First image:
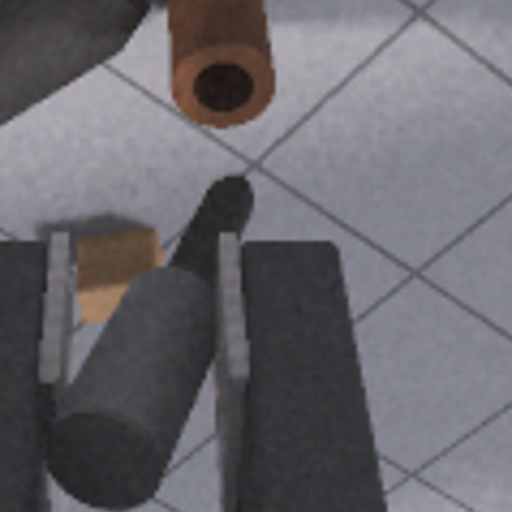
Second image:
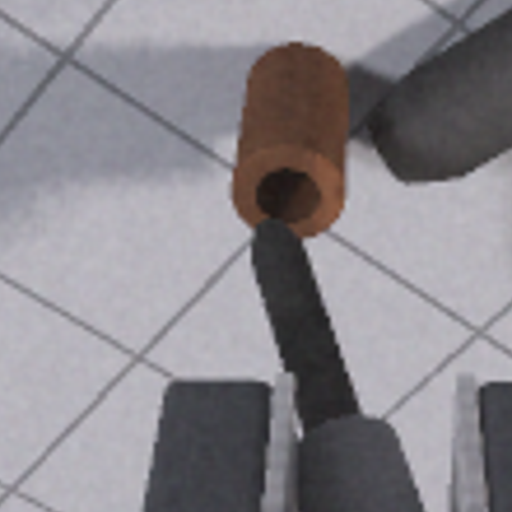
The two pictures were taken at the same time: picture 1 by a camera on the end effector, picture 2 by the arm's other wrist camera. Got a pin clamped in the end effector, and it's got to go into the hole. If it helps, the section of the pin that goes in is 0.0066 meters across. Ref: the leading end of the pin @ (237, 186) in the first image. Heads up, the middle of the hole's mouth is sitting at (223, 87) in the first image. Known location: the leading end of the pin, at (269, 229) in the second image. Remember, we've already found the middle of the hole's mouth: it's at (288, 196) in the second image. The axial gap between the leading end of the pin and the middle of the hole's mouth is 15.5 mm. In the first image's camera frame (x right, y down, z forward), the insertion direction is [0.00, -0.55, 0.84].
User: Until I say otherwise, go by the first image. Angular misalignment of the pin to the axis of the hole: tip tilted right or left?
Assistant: Right

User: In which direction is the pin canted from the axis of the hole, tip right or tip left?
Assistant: Right

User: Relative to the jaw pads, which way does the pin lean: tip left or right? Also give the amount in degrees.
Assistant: 16° right

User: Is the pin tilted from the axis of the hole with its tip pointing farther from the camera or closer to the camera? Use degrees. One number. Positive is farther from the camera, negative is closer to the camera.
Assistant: 14

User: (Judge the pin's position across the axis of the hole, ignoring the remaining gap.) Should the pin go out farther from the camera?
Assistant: No

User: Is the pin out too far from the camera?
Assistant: Yes
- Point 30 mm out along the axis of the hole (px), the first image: (236, 225)
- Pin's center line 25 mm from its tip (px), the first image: (190, 280)
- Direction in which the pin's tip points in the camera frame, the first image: [0.28, -0.35, 0.89]
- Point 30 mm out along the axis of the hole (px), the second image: (274, 344)
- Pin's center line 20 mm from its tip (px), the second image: (311, 358)
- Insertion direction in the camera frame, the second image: [0.00, -0.55, 0.83]
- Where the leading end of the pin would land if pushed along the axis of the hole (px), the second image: (277, 159)
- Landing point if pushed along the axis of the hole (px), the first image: (230, 119)
